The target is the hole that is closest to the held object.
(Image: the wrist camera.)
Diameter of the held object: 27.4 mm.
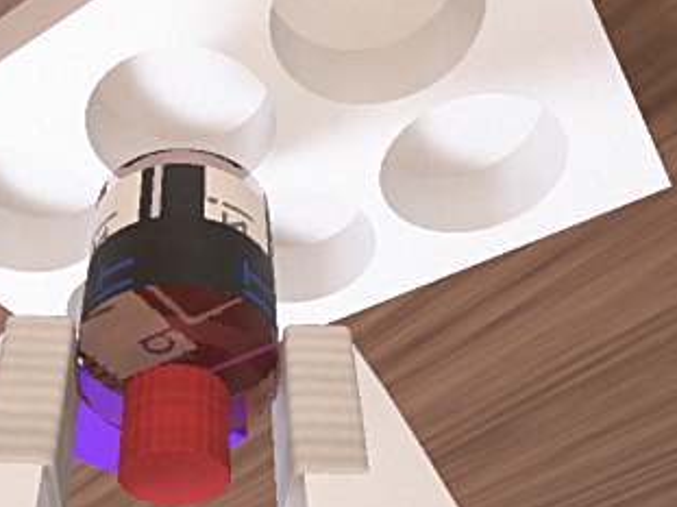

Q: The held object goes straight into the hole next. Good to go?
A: Yes. It's lined up and straight, so push it straight in.
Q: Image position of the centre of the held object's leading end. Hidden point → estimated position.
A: (183, 206)
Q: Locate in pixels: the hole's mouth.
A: (180, 127)
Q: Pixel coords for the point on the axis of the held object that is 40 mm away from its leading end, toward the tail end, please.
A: (175, 423)
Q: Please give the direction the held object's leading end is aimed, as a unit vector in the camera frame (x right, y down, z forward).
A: [0.02, -0.71, 0.71]
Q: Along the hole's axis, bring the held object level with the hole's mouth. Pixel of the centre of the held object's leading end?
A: (185, 133)
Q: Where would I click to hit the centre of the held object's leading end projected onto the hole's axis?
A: (177, 200)
